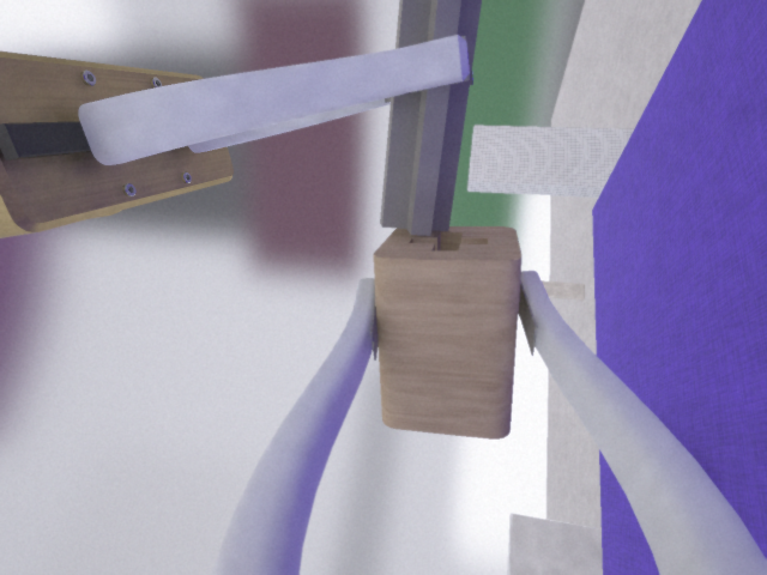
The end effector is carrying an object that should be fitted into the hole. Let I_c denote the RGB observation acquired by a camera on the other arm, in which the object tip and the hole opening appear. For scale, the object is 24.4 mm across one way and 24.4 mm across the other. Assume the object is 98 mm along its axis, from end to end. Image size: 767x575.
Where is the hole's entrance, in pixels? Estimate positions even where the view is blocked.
(448, 240)
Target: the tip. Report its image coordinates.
(414, 227)
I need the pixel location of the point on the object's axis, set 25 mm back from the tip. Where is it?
(422, 156)
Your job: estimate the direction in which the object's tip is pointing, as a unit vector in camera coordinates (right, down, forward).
[-0.09, 0.93, 0.34]
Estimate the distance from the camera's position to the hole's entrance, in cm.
14.9 cm
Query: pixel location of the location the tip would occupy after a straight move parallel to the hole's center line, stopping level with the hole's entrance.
(414, 232)
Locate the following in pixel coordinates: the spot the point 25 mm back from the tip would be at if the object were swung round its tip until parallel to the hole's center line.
(412, 155)
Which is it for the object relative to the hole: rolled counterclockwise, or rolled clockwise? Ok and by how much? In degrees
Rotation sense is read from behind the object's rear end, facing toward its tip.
20.2° counterclockwise
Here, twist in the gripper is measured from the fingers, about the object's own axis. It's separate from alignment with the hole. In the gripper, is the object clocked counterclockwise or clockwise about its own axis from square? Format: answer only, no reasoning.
Counterclockwise
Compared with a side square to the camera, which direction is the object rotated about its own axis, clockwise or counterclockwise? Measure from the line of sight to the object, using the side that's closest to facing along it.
Counterclockwise
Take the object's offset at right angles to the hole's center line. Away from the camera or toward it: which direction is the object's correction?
Toward the camera.
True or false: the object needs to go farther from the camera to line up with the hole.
False
